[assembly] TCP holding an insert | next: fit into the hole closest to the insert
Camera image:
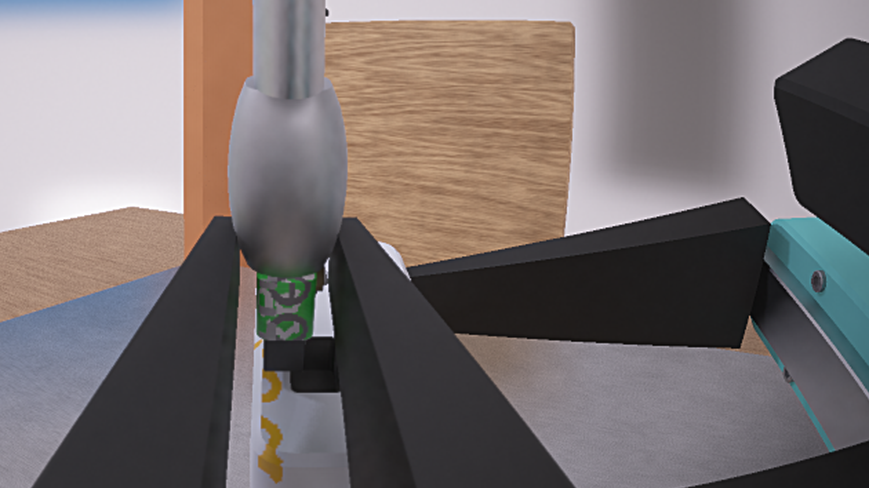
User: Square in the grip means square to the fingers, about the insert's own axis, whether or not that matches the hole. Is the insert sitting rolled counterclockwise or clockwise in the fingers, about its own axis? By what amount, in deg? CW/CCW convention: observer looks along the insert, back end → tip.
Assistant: 0 deg
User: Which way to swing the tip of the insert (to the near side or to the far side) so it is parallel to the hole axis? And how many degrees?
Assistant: 0 deg
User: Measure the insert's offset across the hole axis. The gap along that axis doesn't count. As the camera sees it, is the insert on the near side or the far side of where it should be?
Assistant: the far side
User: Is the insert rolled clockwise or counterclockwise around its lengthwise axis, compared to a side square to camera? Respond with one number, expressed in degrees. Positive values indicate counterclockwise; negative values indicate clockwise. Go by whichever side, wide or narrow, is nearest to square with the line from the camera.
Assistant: 2
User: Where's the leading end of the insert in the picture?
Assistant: [282, 348]
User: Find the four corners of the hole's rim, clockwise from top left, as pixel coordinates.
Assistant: [289, 336], [335, 337], [344, 391], [291, 391]
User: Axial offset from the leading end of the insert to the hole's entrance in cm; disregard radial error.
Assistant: 0.20 cm
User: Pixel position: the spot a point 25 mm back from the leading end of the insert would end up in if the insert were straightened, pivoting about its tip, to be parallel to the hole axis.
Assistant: [286, 206]
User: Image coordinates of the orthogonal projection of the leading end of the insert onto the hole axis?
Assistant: [315, 353]
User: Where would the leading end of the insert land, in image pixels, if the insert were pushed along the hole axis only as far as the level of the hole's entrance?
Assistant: [282, 358]
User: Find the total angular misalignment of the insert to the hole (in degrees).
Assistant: 0 deg
